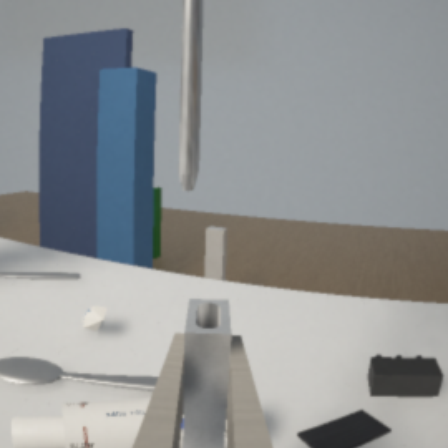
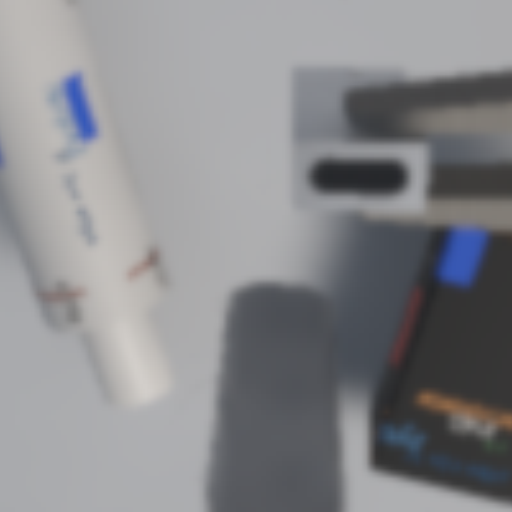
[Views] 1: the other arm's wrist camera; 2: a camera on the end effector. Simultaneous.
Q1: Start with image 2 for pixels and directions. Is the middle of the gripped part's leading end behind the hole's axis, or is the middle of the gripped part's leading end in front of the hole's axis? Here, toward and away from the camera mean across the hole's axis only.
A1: Behind
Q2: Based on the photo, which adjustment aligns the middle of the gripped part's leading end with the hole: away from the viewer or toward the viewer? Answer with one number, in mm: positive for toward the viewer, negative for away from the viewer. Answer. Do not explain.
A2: 4.6
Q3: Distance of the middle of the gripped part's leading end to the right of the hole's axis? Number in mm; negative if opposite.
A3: -10.2
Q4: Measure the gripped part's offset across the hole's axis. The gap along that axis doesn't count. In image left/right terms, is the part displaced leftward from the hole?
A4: Yes
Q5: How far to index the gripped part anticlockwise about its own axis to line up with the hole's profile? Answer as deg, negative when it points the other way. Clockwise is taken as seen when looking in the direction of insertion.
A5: 3.9
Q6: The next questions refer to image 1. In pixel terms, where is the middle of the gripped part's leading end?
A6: (188, 188)
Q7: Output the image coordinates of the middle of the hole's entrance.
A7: (208, 315)
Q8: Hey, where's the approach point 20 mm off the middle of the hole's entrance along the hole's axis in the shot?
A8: (211, 228)
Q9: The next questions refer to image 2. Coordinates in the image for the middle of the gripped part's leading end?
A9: (281, 291)
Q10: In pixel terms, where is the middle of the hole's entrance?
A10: (359, 176)
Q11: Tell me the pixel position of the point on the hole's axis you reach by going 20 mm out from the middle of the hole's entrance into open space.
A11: (366, 229)
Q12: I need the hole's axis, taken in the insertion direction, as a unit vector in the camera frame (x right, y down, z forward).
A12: [0.03, -0.19, 0.98]
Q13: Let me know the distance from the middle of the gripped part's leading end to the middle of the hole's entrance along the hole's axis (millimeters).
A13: 26.7 mm
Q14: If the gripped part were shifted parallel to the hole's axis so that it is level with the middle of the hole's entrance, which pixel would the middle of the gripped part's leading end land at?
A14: (283, 213)
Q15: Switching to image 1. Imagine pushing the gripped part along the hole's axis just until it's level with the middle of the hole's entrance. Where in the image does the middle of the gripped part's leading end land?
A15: (186, 296)
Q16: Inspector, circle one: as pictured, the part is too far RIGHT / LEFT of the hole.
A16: Left
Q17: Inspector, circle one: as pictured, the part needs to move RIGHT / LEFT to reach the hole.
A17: Right
